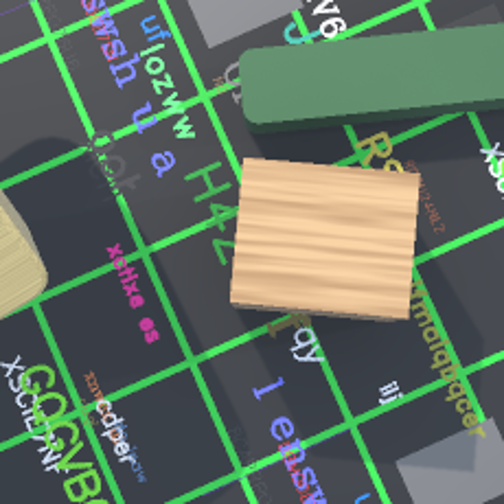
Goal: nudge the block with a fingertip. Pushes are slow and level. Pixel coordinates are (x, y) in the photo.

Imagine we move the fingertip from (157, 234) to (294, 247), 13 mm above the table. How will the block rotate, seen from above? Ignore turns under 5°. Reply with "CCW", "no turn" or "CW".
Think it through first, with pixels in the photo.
In the photo, it goes mostly right.
The center of mass is at (320, 245). Projected to the push's height, it's at (318, 249).
The push's line passes through the center of mass.
Pushing right, through the center of mass, slides it with almost no turn.
Answer: no turn
